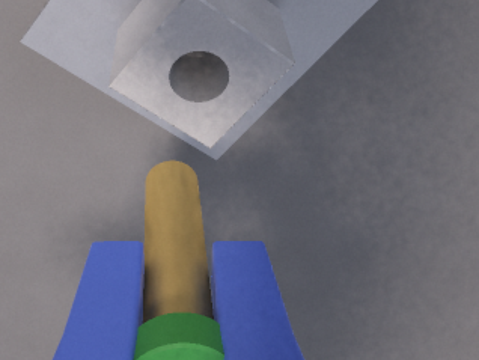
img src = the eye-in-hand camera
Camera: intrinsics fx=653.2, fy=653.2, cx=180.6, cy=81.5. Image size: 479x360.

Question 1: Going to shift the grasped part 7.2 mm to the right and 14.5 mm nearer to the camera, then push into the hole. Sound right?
Not yet. Swing the grasped part's back end 2 deg to the left and 9 deg further from the camera, pivoting on its tip. Then make that move, and slide it straight in.
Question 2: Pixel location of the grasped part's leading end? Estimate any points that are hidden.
(171, 181)
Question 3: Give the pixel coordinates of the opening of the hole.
(199, 77)
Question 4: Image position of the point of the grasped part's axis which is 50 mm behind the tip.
(179, 345)
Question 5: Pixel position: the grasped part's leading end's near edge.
(170, 162)
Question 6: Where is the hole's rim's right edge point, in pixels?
(229, 76)
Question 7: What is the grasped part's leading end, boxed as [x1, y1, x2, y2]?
[149, 162, 193, 199]
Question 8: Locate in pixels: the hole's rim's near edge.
(198, 51)
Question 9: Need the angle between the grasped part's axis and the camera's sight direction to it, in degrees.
32 deg
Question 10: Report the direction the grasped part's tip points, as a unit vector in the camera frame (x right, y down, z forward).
[-0.04, -0.40, 0.91]
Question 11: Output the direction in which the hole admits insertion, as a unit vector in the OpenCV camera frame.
[-0.01, -0.54, 0.84]
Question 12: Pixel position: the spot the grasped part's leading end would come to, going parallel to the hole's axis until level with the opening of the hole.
(172, 124)
